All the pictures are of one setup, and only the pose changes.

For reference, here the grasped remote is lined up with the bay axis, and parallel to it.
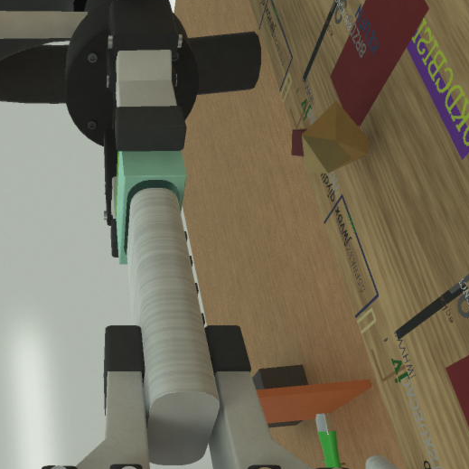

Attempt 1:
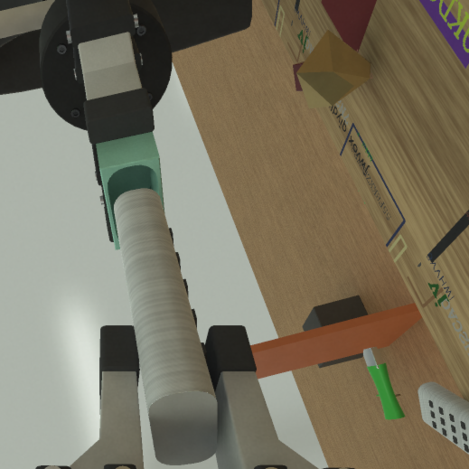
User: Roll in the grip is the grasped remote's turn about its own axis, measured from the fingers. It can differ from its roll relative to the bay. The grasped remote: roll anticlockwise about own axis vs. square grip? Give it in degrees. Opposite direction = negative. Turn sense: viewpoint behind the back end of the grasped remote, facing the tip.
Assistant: +10
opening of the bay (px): [135, 207]
